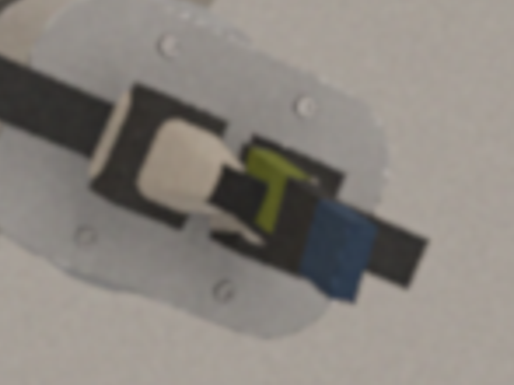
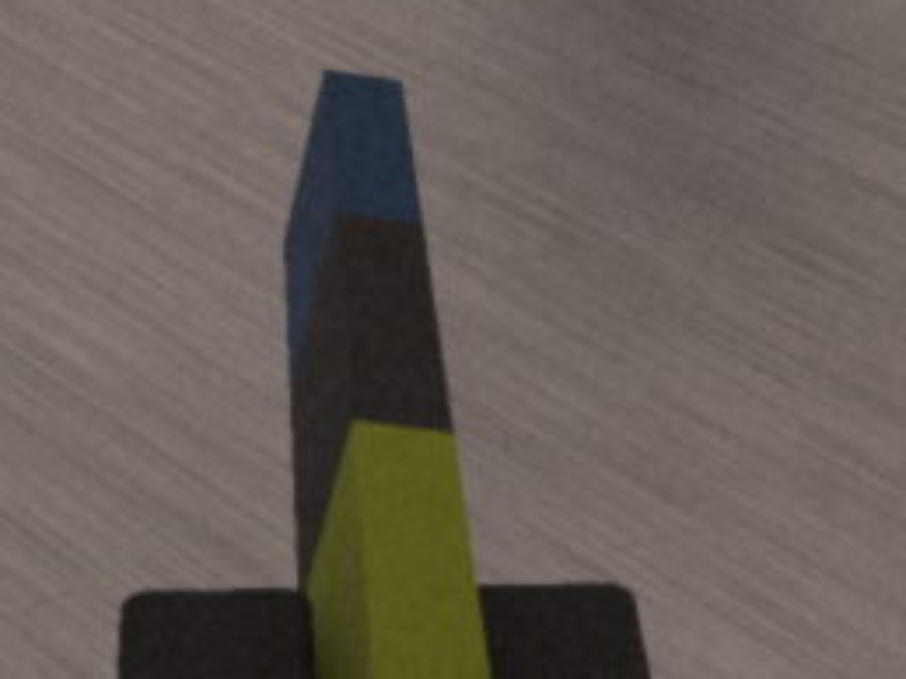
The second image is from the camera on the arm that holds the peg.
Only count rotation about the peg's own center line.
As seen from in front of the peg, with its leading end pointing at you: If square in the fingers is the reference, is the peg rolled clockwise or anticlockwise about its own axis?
Anticlockwise
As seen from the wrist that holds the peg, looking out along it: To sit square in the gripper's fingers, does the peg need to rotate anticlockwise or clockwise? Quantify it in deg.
Anticlockwise, 11°
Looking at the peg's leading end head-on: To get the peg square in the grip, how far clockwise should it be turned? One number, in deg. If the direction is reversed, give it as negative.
11
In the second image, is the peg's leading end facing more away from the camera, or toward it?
Away
